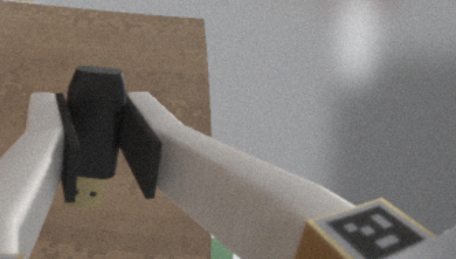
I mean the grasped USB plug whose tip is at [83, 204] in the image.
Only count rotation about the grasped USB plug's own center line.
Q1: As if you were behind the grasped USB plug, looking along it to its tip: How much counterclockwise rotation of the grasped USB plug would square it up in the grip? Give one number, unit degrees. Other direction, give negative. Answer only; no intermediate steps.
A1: 14
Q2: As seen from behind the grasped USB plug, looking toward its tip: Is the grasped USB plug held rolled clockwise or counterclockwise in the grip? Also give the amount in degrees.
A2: clockwise, 14°
